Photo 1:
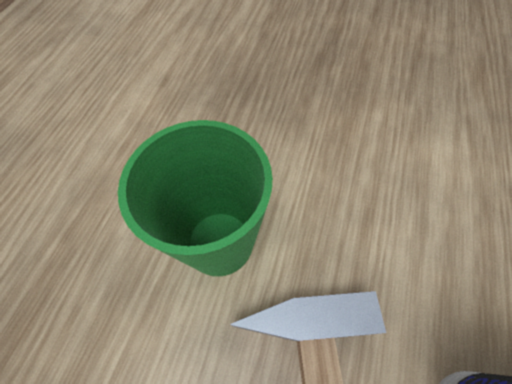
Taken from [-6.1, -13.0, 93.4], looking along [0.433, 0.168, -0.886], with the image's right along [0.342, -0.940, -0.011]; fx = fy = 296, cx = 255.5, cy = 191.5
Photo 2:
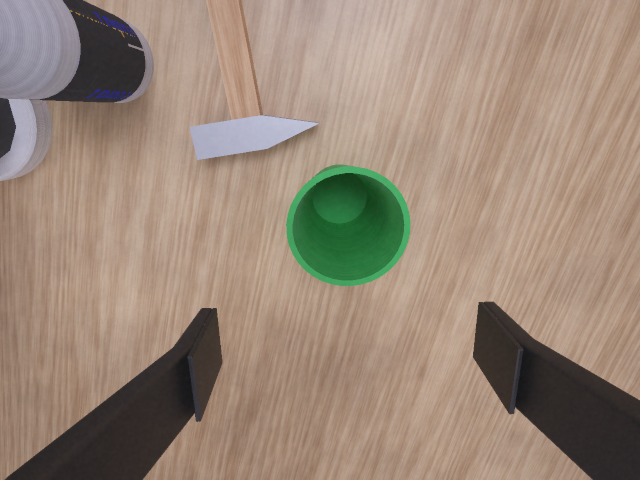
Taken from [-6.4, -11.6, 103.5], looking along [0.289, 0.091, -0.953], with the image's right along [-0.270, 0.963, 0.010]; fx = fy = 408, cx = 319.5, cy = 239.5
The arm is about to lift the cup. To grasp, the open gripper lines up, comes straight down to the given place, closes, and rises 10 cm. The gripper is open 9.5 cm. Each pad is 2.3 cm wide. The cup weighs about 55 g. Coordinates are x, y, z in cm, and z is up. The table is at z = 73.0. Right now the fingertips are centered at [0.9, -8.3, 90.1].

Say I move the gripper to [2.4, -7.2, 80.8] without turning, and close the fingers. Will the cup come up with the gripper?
No.

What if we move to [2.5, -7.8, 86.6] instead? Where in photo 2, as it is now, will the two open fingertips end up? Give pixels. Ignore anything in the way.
[239, 327] and [443, 322]

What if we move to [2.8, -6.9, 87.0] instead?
[256, 342] and [461, 337]
